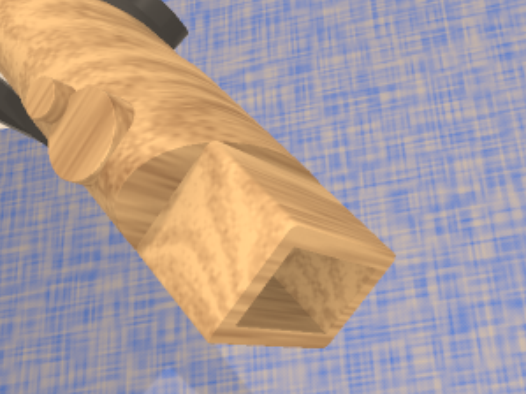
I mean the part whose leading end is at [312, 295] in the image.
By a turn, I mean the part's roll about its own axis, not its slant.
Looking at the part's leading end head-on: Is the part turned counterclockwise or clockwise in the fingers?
counterclockwise

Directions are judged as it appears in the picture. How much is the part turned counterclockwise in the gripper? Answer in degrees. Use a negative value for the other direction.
+17.2

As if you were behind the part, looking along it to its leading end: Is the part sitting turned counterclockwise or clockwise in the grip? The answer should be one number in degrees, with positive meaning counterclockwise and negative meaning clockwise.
-17.2
